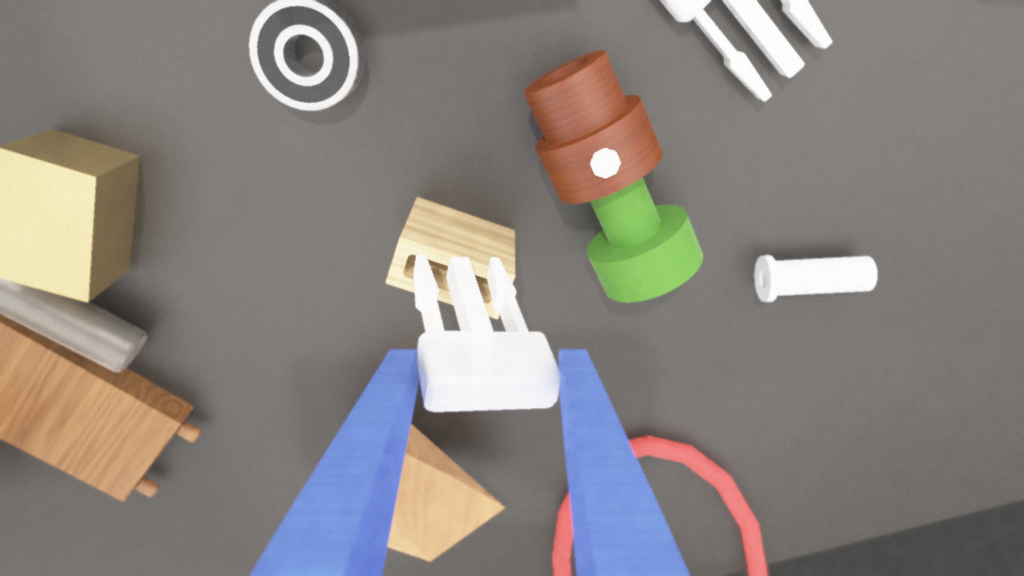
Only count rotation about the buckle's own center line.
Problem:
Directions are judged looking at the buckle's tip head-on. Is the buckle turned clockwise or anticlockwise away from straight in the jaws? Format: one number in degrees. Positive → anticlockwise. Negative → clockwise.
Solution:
+12
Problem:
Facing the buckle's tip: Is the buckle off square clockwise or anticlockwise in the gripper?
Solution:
Anticlockwise
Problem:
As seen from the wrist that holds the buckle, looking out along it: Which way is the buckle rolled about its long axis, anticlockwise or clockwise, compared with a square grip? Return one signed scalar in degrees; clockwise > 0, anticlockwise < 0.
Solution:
+12
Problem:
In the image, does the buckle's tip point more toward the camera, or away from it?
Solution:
Away
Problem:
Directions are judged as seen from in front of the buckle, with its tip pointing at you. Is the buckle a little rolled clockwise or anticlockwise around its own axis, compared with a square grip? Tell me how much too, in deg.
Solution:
12° anticlockwise
